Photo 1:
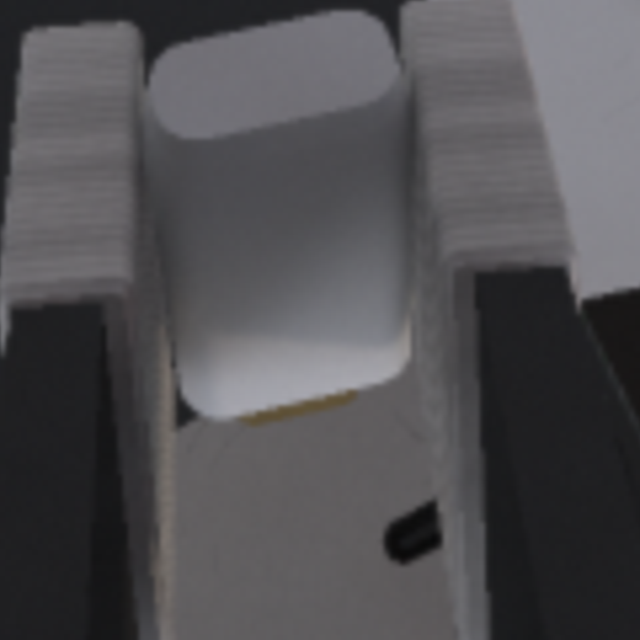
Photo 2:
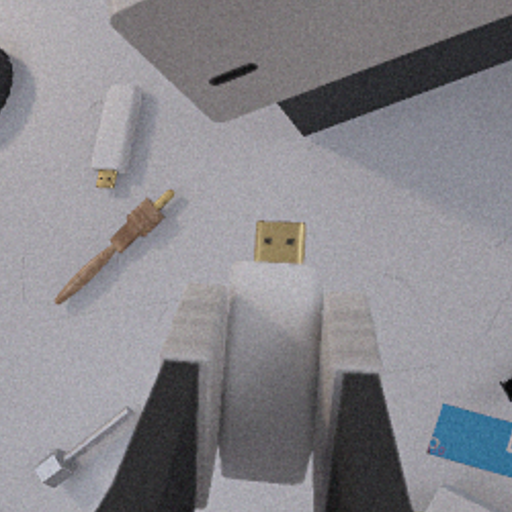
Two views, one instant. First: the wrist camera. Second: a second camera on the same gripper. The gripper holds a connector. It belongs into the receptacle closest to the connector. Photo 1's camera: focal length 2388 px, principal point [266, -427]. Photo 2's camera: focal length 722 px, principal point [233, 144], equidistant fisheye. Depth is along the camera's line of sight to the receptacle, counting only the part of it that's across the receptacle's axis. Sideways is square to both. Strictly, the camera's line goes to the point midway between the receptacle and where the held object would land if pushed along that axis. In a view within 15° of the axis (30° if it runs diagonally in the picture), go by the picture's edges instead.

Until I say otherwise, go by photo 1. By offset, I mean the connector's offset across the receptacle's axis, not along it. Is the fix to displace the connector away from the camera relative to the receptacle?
No
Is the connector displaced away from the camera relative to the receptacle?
Yes
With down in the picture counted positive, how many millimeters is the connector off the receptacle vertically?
-2 mm
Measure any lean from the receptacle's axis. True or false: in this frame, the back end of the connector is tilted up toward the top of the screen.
True
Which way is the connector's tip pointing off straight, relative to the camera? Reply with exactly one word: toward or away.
away
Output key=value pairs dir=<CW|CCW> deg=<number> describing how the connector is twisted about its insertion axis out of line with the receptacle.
dir=CW deg=8.6
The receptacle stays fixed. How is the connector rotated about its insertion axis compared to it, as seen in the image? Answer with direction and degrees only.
clockwise 8.6 degrees
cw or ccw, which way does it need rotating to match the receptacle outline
ccw
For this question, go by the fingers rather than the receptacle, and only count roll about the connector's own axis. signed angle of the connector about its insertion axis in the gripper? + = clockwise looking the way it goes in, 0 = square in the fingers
-8.8°
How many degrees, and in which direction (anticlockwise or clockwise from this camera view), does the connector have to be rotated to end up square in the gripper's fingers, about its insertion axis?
8.8°, clockwise
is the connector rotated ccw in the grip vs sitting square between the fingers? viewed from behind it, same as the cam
yes
